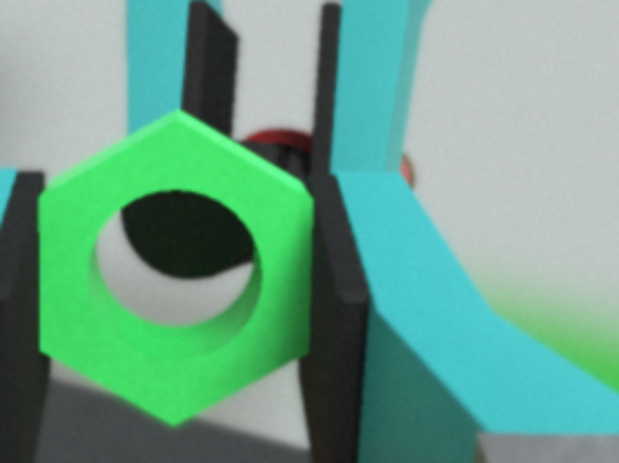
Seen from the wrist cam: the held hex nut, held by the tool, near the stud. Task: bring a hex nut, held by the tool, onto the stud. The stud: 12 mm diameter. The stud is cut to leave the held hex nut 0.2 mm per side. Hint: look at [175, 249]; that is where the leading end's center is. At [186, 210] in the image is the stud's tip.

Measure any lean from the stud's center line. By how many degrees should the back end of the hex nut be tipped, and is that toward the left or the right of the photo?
14°, toward the left.
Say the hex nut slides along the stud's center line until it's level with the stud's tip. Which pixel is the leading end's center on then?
[185, 247]
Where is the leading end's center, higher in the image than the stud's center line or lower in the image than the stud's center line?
Lower
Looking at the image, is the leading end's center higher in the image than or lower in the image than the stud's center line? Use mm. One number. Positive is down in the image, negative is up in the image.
3
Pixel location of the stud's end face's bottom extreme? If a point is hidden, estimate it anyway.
[186, 281]
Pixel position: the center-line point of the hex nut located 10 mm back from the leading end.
[175, 275]
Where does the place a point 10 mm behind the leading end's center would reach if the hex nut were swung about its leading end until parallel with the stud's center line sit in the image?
[140, 259]
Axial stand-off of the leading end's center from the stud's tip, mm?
Hard to tell from nearly end-on: about 0 to 11 mm. A look from the side would settle it.
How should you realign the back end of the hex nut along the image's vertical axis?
Tilt it up
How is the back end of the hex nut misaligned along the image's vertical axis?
Tilted down
